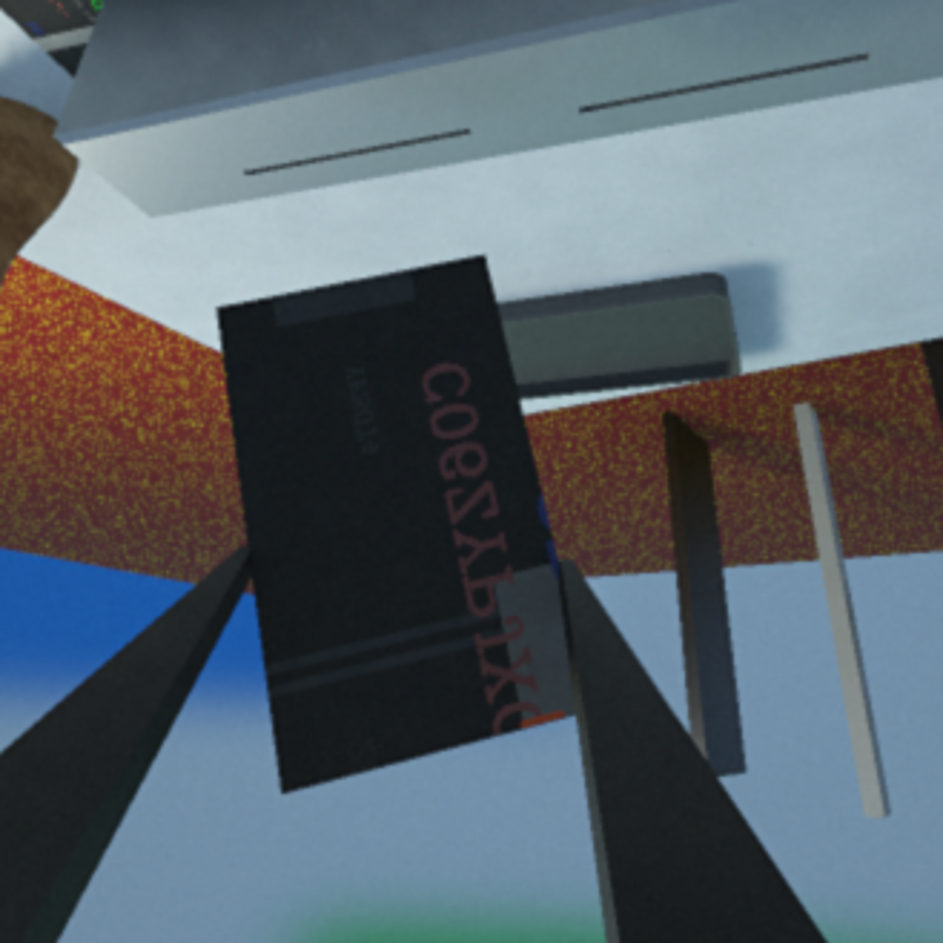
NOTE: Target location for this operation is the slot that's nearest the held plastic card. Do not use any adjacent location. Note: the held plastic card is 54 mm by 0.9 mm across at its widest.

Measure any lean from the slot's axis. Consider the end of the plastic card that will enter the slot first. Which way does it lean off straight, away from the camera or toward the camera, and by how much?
Toward the camera, 9°
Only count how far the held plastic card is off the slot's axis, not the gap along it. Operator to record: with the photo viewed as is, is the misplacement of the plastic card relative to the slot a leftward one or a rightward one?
Rightward
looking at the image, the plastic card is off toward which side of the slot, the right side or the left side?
the right side
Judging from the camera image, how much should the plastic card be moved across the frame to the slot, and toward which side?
3.3 mm toward the left
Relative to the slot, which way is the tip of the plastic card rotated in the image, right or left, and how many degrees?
Left, 16 degrees
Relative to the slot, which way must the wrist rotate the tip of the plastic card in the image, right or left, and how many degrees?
Right, 16 degrees
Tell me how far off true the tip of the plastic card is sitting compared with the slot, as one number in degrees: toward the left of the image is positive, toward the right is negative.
16°
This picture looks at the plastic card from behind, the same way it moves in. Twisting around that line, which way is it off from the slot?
Clockwise.
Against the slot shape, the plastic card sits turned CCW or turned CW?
CW
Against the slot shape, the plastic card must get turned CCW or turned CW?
CCW
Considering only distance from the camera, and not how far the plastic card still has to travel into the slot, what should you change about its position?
Move it farther from the camera
